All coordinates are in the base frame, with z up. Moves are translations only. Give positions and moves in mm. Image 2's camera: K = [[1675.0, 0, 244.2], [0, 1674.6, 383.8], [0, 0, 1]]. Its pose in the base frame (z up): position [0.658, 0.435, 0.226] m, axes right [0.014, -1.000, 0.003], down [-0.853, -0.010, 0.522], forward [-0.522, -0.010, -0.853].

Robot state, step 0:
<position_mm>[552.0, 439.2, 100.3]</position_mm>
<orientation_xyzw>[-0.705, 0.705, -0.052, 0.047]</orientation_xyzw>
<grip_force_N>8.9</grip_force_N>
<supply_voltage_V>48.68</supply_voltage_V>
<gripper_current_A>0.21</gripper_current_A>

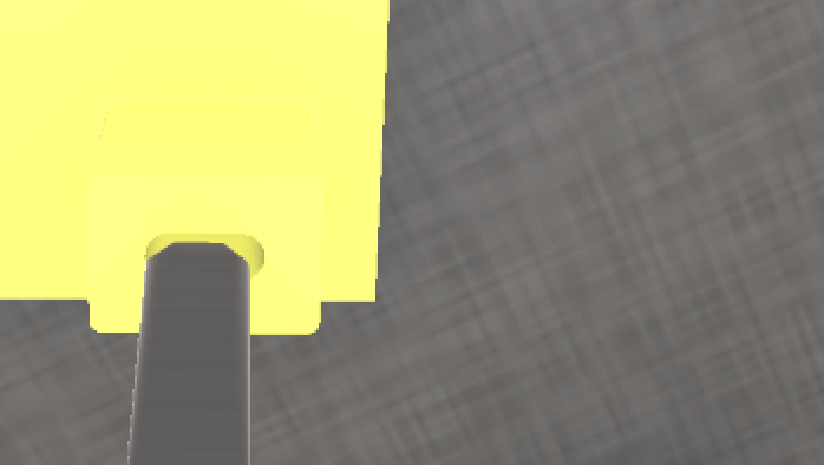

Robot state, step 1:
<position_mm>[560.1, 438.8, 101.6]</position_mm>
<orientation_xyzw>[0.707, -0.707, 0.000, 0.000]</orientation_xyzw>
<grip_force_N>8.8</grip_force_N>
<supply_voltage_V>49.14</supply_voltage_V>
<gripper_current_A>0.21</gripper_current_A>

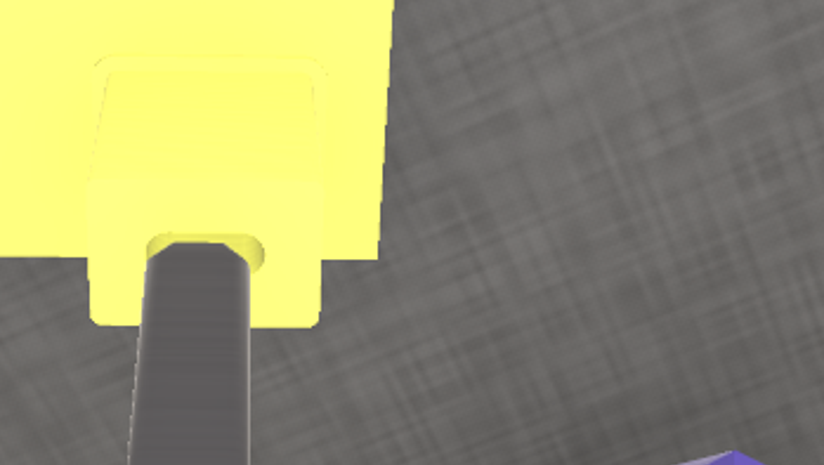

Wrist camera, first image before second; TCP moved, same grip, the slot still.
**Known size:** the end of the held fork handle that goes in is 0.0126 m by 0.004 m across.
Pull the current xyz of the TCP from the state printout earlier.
[560.1, 438.8, 101.6]
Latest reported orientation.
[0.707, -0.707, 0.000, 0.000]
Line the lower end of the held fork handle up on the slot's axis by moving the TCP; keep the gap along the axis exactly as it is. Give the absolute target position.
[558.7, 438.0, 101.6]
